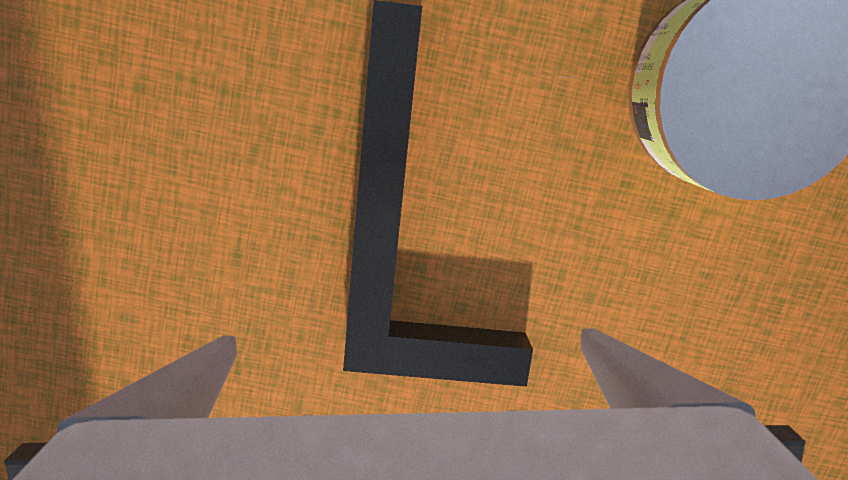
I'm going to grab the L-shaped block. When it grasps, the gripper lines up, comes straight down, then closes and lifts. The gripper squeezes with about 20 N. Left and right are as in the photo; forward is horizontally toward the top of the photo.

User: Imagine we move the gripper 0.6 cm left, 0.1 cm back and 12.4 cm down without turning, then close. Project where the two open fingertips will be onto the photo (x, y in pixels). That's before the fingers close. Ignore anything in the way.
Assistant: (297, 226) and (492, 223)

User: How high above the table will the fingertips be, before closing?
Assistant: 0.4 cm

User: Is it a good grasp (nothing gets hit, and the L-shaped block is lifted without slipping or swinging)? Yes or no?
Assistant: Yes

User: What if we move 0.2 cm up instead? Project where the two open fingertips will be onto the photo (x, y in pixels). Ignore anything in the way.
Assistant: (234, 349) and (583, 342)
